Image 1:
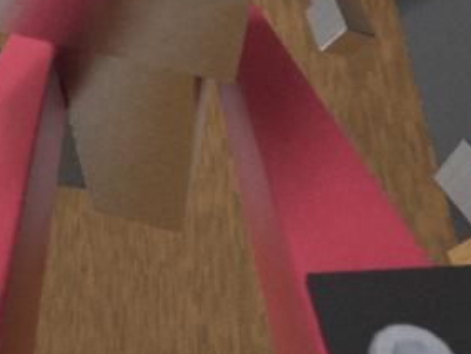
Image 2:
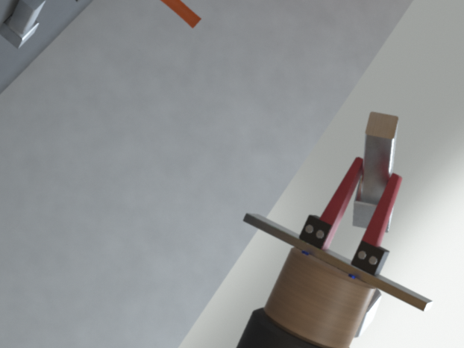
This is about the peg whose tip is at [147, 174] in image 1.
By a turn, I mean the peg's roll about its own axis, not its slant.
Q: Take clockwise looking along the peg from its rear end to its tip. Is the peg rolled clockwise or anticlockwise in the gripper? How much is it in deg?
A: Clockwise, 17°
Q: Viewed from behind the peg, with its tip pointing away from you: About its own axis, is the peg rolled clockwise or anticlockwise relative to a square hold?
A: Clockwise
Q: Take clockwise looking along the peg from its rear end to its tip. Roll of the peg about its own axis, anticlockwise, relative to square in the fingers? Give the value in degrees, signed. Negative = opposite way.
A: -17
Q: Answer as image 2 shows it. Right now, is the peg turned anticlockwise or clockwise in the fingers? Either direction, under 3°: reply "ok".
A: Anticlockwise
